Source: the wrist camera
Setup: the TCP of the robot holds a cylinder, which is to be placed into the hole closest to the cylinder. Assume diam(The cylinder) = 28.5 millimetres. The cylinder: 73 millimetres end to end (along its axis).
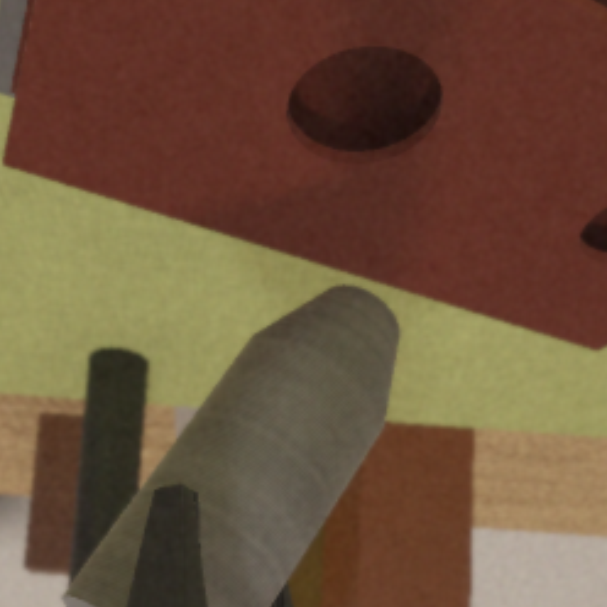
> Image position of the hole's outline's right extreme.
(442, 105)
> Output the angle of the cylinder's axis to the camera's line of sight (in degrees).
53
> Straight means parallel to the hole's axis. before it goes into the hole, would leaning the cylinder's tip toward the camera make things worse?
no
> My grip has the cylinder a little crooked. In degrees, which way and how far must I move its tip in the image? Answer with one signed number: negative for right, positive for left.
26°
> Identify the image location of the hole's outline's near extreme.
(365, 46)
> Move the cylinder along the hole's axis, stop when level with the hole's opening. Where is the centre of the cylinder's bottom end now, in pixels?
(367, 113)
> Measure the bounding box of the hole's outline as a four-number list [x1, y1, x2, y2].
[287, 46, 442, 163]
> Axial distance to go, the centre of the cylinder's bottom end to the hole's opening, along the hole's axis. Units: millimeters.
43 mm
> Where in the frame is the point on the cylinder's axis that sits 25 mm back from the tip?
(290, 422)
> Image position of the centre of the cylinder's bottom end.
(358, 321)
